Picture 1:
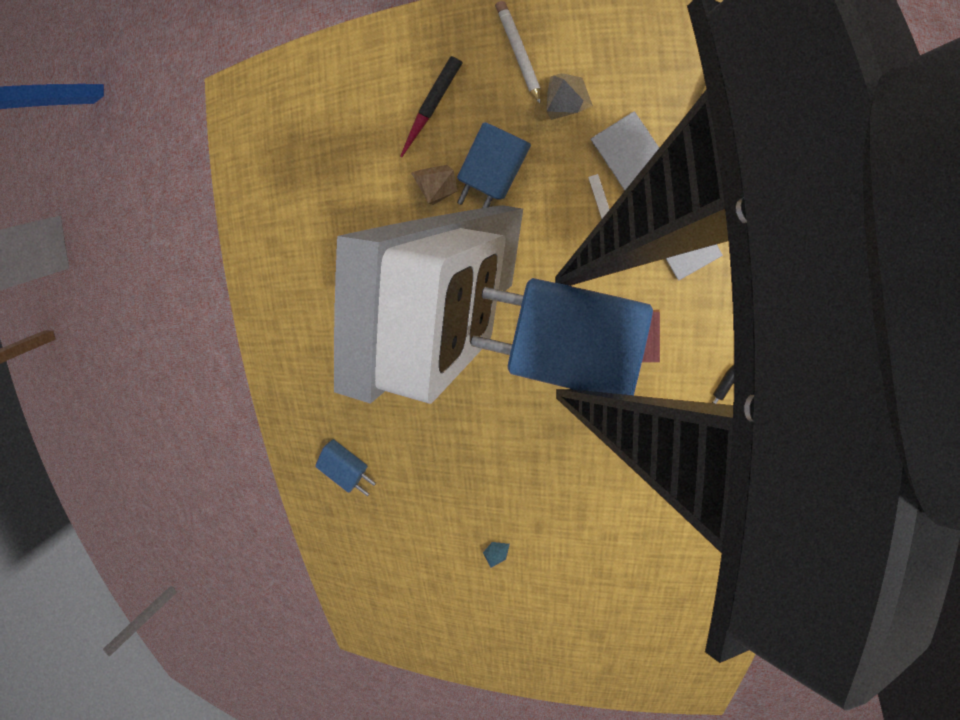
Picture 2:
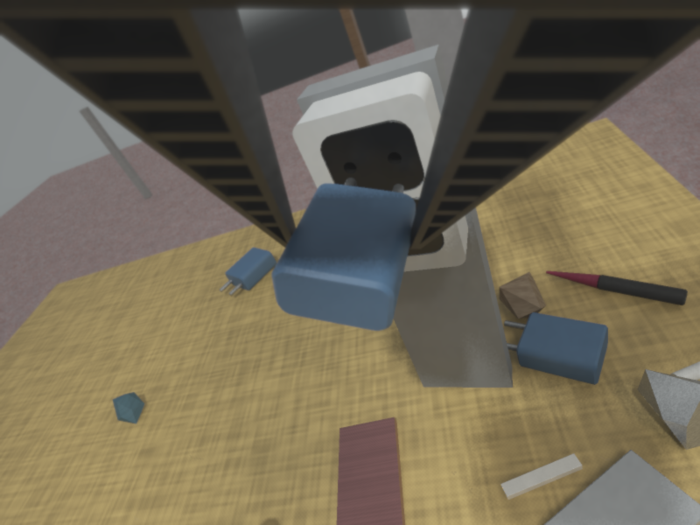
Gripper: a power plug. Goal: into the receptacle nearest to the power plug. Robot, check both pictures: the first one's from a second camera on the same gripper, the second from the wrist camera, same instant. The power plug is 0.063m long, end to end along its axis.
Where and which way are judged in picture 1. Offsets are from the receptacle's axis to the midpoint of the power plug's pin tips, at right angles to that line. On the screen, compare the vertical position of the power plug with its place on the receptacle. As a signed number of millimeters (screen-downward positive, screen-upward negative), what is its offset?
-2.5 mm
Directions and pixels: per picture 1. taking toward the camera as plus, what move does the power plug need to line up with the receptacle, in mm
+5.8 mm
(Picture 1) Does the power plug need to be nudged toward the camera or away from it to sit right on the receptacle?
Toward it
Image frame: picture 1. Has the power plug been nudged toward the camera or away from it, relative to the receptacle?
Away from it
